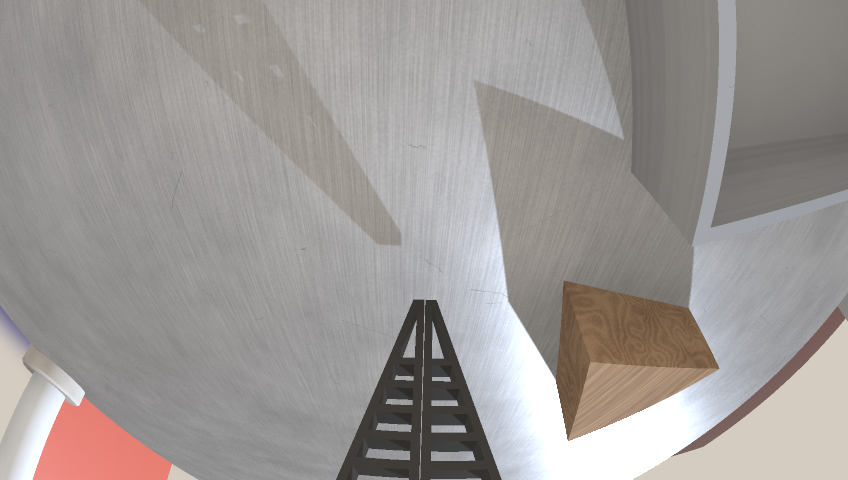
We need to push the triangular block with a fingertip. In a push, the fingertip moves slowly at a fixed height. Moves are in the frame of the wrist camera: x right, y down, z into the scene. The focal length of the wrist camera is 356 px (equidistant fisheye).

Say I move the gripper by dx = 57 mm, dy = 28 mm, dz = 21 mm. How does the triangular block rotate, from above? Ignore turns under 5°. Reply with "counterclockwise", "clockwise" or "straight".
counterclockwise

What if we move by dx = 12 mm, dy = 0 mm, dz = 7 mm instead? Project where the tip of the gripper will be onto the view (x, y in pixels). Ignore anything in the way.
(463, 300)

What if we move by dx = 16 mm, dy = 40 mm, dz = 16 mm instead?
(468, 403)

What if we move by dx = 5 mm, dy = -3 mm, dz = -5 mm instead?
(444, 298)
